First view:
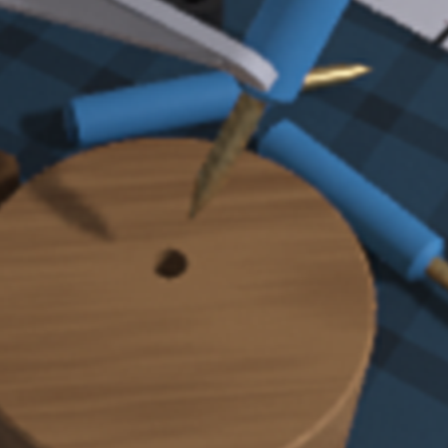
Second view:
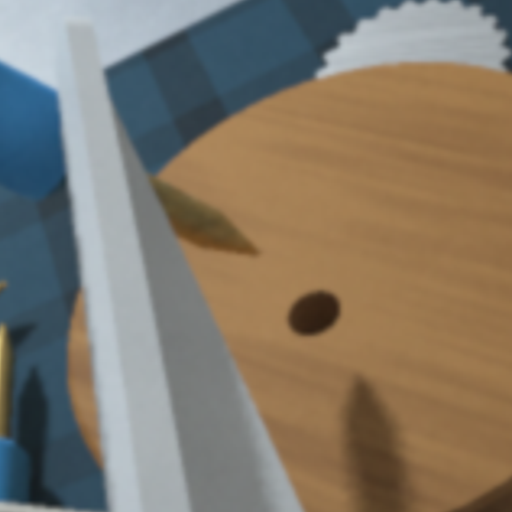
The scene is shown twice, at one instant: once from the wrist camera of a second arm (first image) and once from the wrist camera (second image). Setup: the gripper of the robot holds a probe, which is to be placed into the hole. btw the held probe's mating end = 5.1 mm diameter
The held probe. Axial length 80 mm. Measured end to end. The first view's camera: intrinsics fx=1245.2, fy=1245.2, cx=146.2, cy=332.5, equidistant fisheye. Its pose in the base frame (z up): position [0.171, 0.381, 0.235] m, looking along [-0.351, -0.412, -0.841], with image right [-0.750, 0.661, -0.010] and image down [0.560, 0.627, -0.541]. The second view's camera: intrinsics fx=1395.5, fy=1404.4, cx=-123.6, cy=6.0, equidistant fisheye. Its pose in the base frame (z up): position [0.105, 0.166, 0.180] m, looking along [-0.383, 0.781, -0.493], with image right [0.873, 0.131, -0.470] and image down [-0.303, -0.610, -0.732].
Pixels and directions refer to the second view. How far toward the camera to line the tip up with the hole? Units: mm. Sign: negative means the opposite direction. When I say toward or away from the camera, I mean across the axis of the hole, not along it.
2.2
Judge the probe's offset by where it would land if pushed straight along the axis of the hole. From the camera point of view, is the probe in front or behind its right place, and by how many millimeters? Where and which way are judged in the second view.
Behind, 2.2 mm
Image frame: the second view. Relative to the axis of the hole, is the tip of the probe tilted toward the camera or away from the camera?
Toward
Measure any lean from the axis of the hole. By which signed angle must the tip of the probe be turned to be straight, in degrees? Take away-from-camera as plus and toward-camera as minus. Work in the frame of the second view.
+10°
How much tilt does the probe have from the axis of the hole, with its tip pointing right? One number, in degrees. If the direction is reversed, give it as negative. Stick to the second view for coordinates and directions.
32
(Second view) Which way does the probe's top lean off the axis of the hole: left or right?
Left
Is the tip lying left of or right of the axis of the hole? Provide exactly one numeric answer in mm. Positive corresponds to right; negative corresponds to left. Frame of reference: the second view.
-3.2
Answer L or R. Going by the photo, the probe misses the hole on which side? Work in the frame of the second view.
L
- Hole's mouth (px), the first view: (169,263)
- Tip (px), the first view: (189,218)
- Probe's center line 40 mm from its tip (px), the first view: (290,30)
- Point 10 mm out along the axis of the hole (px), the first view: (169,231)
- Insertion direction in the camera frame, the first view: [0.01, 0.54, 0.84]
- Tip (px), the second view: (258,253)
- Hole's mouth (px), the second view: (314,313)
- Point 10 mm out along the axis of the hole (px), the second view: (292,264)
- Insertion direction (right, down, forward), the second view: [0.47, 0.73, 0.49]
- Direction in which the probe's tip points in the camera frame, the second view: [0.87, 0.45, 0.20]
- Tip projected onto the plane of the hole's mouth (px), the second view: (286,312)
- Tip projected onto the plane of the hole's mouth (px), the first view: (188,257)
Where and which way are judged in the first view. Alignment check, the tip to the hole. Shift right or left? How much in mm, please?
Left, 3.6 mm
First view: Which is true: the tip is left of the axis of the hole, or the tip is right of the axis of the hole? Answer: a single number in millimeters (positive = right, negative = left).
3.6
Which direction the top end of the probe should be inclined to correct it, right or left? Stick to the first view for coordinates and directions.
It should be inclined to the left.
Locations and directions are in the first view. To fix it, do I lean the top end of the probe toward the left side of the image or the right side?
Left side
